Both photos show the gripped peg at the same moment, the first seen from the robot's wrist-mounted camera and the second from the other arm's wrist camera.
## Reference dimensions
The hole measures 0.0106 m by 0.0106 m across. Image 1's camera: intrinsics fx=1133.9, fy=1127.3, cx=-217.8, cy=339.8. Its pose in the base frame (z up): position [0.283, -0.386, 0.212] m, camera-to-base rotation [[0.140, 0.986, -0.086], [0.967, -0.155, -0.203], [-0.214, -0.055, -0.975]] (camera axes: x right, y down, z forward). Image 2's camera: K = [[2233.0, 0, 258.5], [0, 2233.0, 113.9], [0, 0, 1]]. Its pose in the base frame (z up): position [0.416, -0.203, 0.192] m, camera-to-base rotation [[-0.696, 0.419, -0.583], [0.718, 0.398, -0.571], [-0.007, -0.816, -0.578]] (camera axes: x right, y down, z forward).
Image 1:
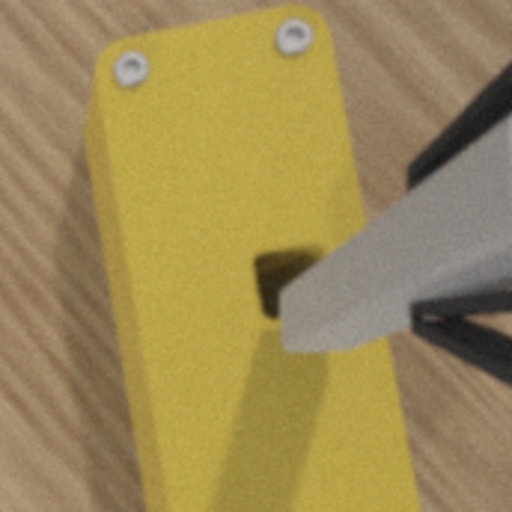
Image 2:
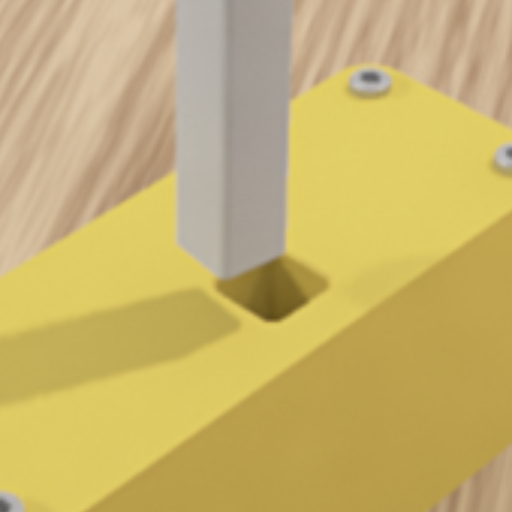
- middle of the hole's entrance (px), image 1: (294, 282)
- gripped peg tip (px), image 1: (315, 319)
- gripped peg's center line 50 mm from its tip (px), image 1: (421, 261)
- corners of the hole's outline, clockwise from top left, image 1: (252, 254), (324, 242), (336, 310), (264, 321)
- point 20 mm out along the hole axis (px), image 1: (326, 266)
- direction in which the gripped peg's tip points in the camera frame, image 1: [0.24, 0.10, 0.97]
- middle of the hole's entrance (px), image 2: (272, 282)
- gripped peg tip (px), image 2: (231, 245)
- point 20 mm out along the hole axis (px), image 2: (271, 144)
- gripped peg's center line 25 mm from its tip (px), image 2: (233, 57)
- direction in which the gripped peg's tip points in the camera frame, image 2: [-0.02, 0.84, 0.54]
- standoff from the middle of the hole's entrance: 9.3 mm
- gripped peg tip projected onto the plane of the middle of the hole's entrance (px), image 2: (232, 308)
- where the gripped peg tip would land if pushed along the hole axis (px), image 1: (301, 323)
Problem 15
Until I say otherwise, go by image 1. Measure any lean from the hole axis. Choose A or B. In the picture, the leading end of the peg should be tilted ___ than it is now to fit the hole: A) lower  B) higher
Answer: B
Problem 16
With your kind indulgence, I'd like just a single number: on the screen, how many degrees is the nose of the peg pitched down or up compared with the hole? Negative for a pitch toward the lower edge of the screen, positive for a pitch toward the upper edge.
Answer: -3°
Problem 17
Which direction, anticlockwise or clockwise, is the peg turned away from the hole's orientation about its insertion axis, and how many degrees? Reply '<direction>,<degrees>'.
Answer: clockwise,8
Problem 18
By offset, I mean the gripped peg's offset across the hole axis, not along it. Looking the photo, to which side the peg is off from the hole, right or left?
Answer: Right
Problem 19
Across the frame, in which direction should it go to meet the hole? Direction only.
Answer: left
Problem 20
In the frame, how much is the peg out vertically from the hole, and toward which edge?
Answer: 6.5 mm, toward the bottom edge
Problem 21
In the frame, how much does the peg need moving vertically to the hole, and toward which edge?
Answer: 6.5 mm, toward the top edge
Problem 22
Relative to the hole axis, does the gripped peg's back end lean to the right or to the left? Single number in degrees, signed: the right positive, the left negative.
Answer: -1
